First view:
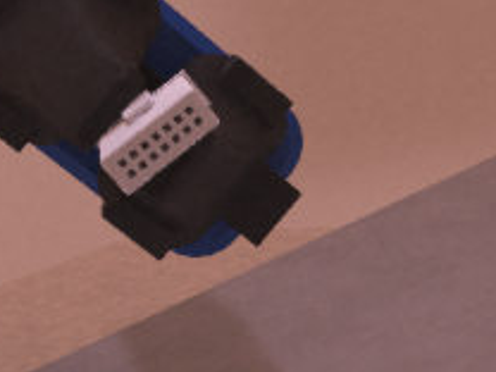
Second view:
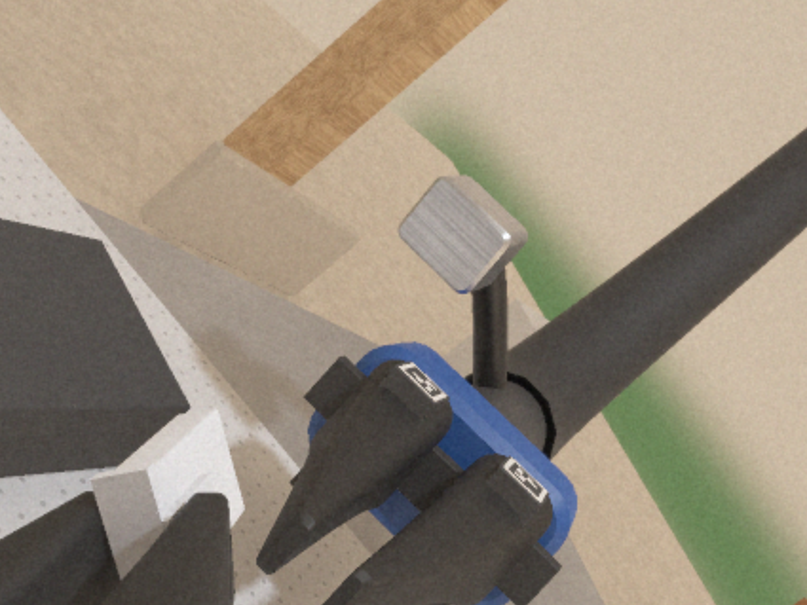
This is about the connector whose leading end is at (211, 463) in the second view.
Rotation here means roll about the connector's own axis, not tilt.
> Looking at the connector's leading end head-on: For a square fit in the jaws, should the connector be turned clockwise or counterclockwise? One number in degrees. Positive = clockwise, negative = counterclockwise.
-11
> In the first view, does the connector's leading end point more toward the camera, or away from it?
Toward
